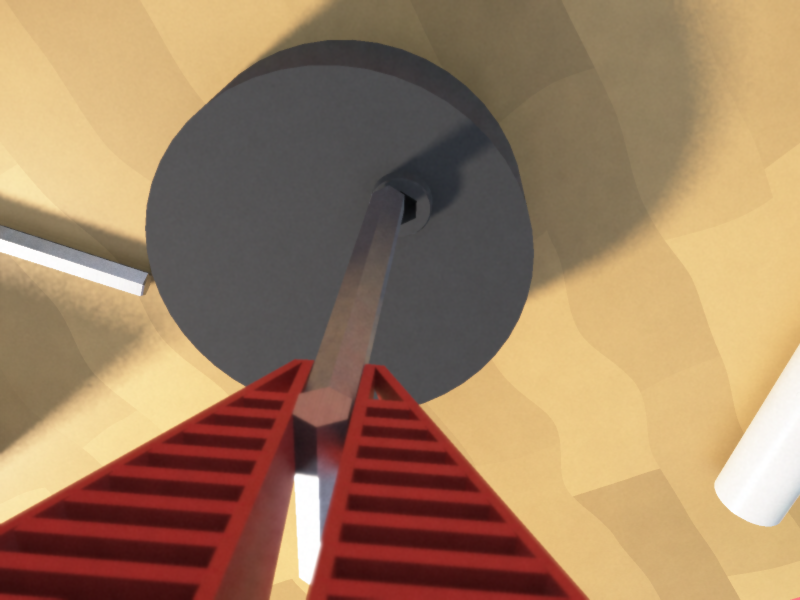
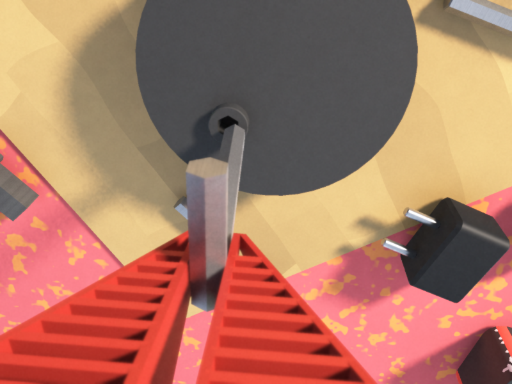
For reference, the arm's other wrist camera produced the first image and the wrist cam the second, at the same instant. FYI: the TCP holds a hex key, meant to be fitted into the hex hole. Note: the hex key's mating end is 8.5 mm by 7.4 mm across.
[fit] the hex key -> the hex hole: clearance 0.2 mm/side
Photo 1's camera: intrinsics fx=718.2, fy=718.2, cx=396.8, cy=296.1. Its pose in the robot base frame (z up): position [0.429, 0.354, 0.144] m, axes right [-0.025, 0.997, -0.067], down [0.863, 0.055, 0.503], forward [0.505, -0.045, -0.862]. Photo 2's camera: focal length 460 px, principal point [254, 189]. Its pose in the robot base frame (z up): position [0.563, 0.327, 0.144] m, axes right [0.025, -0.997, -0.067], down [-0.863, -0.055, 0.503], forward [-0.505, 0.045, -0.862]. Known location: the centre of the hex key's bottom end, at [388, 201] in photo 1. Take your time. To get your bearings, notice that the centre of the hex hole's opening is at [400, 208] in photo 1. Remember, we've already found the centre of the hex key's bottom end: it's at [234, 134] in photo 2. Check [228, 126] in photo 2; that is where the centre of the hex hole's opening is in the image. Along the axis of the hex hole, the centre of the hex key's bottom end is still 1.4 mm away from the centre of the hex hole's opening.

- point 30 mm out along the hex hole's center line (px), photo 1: [390, 267]
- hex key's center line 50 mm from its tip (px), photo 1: [356, 312]
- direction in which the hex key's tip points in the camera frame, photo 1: [0.10, -0.50, 0.86]
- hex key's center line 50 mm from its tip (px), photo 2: [222, 206]
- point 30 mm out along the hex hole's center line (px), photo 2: [216, 163]
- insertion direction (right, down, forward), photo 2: [0.07, -0.50, 0.86]
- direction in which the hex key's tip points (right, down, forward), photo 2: [0.03, -0.50, 0.86]
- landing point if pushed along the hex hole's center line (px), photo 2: [235, 132]
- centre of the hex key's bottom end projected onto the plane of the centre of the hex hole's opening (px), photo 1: [389, 199]

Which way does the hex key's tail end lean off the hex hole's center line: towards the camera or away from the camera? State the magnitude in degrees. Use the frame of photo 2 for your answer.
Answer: towards, 1°

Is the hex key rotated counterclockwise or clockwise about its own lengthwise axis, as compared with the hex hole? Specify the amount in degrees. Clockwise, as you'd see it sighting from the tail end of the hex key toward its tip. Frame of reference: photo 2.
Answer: 0°

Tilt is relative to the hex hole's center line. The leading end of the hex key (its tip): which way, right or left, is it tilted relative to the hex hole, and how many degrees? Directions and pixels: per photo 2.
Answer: Left, 2°

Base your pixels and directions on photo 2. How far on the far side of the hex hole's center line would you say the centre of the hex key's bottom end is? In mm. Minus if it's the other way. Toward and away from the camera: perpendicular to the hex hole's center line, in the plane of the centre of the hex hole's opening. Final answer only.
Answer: +1.5

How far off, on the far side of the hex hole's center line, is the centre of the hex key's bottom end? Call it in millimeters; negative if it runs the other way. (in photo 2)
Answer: +1.5
